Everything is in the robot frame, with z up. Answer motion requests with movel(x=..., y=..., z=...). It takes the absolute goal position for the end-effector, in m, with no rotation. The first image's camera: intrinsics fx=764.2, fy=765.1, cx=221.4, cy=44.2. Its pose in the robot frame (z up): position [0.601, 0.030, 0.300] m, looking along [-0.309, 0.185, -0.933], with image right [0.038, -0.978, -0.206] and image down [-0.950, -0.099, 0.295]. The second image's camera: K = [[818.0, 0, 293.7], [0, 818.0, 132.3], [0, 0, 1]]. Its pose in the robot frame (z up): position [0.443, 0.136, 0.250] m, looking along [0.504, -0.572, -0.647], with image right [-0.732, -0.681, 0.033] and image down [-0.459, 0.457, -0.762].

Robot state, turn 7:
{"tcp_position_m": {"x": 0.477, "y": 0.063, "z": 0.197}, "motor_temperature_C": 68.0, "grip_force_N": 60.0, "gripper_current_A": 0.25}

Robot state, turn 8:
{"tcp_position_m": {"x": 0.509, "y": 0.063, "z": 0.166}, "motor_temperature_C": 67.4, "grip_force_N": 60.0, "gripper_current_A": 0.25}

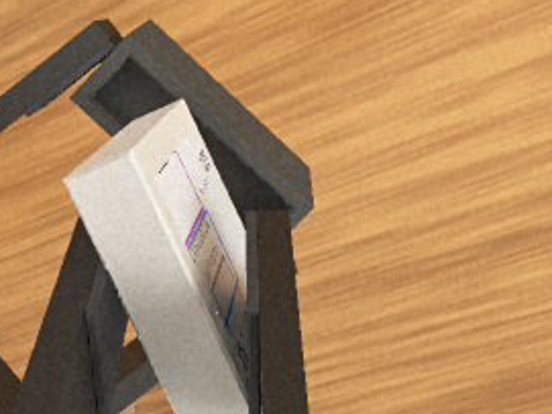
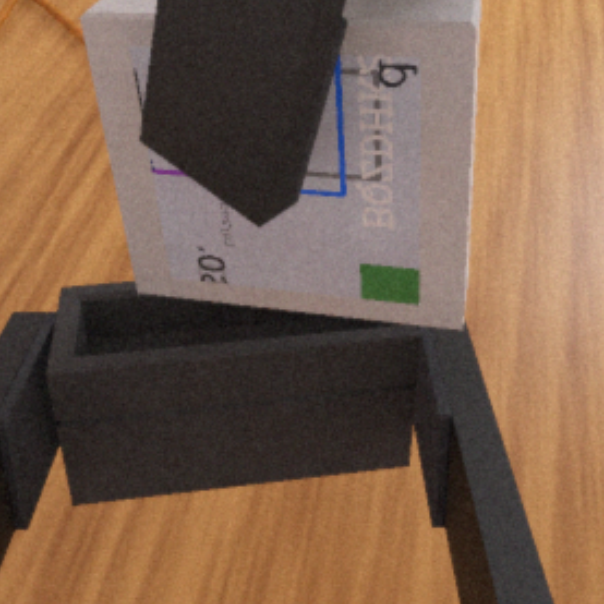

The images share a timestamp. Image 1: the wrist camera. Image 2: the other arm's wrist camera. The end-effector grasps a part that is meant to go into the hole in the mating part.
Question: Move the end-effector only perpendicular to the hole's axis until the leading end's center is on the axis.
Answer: movel(x=0.521, y=0.069, z=0.165)

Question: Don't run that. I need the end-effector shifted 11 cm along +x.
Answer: movel(x=0.619, y=0.063, z=0.166)

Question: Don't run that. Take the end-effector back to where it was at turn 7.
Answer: movel(x=0.477, y=0.063, z=0.197)
